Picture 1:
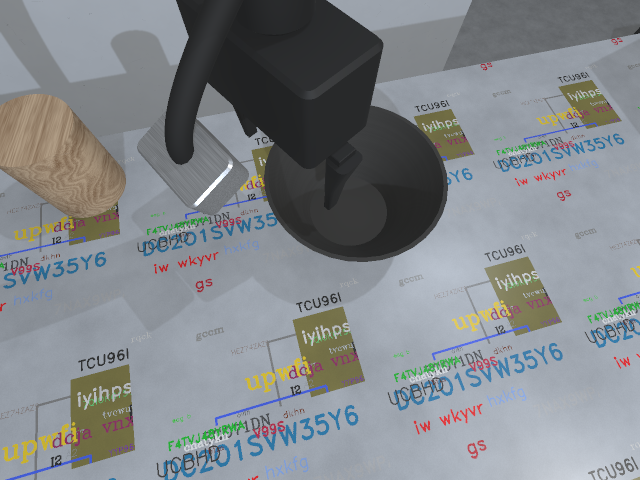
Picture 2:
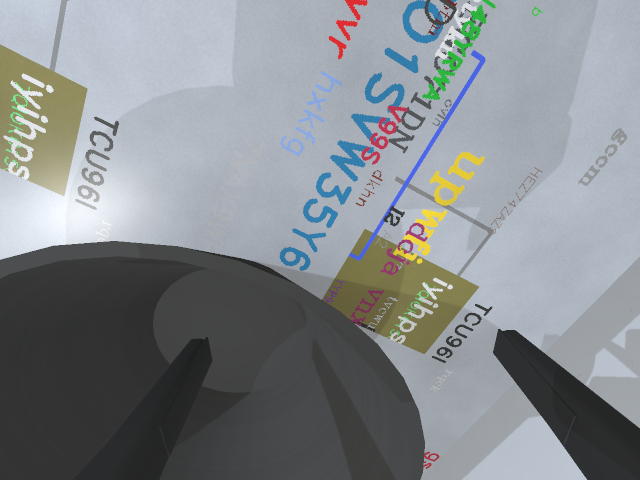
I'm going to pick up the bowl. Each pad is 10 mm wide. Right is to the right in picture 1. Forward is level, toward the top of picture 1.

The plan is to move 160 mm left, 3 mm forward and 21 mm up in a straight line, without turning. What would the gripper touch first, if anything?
The bowl
